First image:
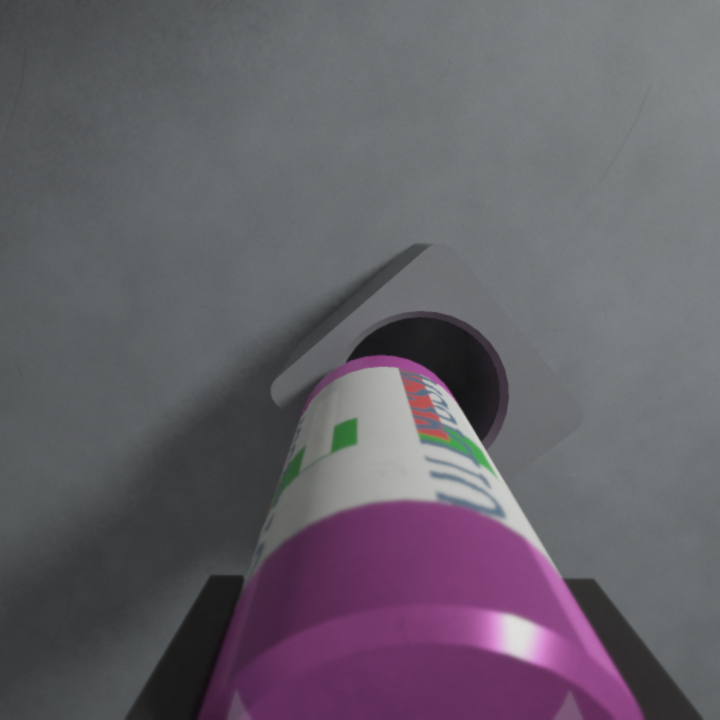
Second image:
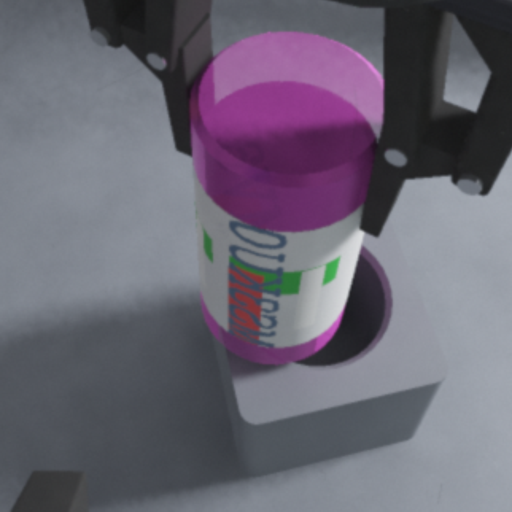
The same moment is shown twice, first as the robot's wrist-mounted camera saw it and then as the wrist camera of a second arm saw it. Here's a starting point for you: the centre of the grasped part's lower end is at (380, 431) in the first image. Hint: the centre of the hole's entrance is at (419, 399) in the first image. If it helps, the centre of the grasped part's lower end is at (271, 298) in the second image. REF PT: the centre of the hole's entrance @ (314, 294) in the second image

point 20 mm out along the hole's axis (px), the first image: (426, 424)
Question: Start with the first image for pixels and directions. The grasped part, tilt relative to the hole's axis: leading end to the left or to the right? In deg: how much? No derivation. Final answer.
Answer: 1.1° left
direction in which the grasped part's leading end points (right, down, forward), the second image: [-0.03, 0.62, 0.79]
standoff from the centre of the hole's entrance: 2.6 mm
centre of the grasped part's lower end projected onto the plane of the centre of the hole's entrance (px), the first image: (380, 428)
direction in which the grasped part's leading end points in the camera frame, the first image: [0.00, -0.23, 0.97]
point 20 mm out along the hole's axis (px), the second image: (318, 264)
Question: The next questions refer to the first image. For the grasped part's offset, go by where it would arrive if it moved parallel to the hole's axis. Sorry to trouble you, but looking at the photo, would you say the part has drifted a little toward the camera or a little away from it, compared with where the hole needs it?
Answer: away
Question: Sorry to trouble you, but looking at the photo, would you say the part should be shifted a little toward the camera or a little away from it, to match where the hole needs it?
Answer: toward
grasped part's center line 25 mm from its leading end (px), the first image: (384, 471)
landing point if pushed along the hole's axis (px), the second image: (271, 301)
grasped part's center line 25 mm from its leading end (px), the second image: (275, 260)
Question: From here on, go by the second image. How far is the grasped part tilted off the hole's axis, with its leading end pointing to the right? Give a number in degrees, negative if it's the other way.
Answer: -1.0
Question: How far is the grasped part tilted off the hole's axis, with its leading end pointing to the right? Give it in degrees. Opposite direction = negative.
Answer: -1.0
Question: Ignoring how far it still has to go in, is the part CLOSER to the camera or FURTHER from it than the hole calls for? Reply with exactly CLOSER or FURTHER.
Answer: CLOSER
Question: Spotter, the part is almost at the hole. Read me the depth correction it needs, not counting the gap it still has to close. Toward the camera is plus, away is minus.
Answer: -4.4 mm
